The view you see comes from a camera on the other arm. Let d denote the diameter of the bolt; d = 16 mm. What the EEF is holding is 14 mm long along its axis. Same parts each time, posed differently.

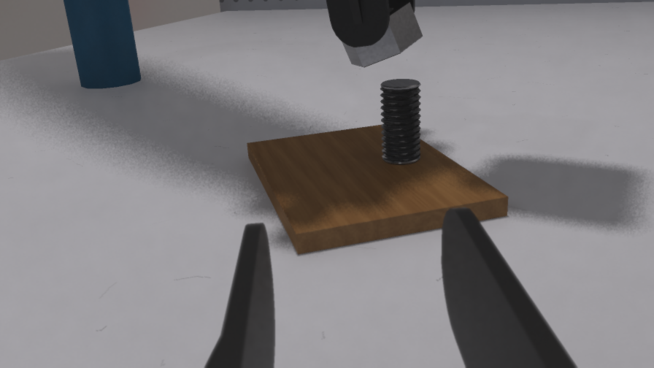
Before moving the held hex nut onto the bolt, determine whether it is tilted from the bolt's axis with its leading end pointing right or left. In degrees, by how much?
Right, 21°

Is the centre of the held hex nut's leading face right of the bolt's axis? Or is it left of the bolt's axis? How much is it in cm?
Left, 0.50 cm

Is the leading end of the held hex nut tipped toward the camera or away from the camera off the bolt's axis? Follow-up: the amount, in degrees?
Away, 3°

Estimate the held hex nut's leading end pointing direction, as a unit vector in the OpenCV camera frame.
[0.42, 0.84, 0.35]

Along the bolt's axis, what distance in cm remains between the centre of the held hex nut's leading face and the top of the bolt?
1.24 cm

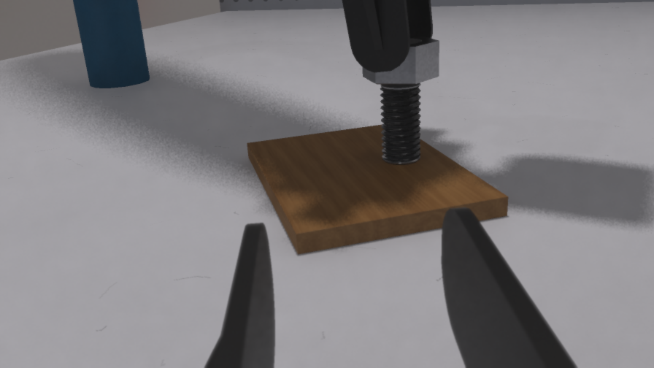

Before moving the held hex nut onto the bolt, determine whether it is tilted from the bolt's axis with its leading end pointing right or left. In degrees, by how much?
0°

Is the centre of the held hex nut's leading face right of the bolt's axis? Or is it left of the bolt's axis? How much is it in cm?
0.00 cm

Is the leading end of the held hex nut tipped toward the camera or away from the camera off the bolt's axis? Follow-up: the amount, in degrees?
0°

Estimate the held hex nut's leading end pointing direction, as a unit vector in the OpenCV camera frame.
[0.06, 0.93, 0.37]

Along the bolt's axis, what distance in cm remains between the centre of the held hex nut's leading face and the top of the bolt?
0.22 cm
